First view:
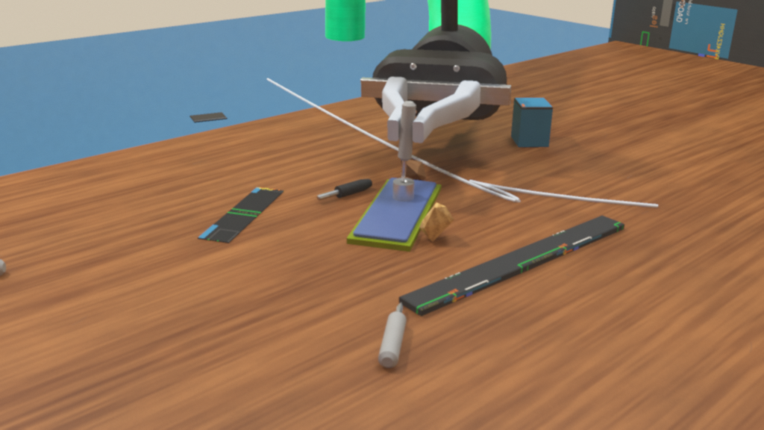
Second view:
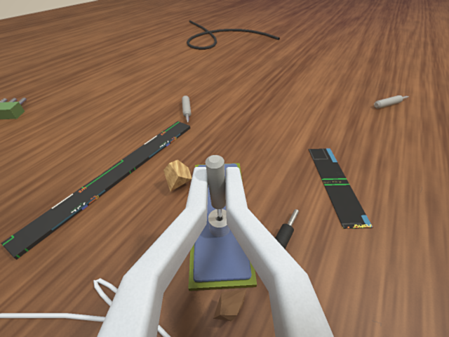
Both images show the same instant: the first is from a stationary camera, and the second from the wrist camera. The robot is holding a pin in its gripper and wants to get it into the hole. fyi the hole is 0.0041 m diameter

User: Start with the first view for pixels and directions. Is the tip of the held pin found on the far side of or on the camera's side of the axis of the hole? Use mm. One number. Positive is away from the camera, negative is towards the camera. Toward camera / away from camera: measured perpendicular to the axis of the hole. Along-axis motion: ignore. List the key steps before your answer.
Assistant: The first view: leading end at (402, 181), hole at (403, 181)
The second view: leading end at (220, 217), hole at (219, 217)
Let g be the gap along the axis, d the offset away from the first view's camera, and s the offset to the right in the first view
s ≈ -0.6 mm
In the first view it looks 0.2 mm out along the axis: 0.93 g + 0.36 d = 0.2
In the second view it looks 0.1 mm out along the axis: 0.57 g - 0.8 d - 0.18 s = 0.1
Solving: g = 0.2 mm, d = 0.1 mm
=> 0.1
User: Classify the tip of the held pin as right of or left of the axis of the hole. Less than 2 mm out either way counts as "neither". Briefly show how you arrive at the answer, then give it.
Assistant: Leading end at (402, 181), hole at (403, 181)
Gap along the axis ≈ 0.2 mm
Pushed straight in, it lands at (402, 181)
Its miss has a component of 0.9 px left
Scale that way ≈ 1.43 px/mm
Offset = 0.9 / 1.43 = 0.6 mm
=> neither
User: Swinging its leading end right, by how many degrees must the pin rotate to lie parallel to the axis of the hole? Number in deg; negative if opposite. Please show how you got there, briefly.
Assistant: Leading end at (402, 181)
50 mm back along its center line: (408, 111)
If it were straight, that would be at (404, 112)
The difference has a component of 3.6 px right
At about 1.48 px/mm, that's 3.6 / 1.48 = 2.4 mm
Its top leans asin(2.4 / 50) = 3° that way, so its leading end points left
=> 3
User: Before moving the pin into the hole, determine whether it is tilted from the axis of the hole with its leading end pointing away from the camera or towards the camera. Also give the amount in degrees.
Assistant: Towards, 3°
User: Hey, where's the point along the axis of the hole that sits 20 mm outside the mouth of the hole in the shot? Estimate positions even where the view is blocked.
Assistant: (404, 154)
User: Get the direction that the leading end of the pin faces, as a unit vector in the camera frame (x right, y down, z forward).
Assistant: [-0.07, 0.93, 0.35]
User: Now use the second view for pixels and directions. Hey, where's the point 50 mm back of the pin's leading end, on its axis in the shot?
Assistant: (215, 167)
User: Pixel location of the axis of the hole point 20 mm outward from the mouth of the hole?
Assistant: (218, 199)
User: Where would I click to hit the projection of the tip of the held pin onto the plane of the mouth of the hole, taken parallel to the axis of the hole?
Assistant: (220, 217)
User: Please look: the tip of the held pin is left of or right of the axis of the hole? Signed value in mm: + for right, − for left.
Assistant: 0.6
